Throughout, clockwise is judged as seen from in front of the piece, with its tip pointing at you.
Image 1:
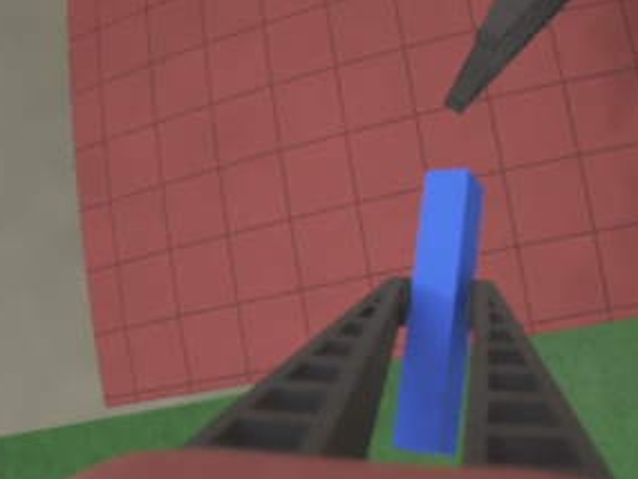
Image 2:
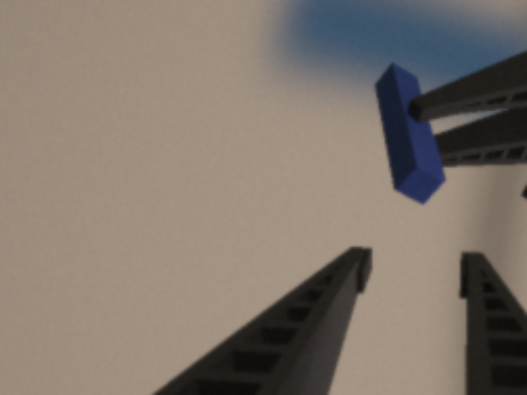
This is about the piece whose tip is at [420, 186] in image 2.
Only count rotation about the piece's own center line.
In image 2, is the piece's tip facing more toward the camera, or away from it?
toward

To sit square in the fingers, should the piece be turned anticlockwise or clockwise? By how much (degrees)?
anticlockwise, 20°
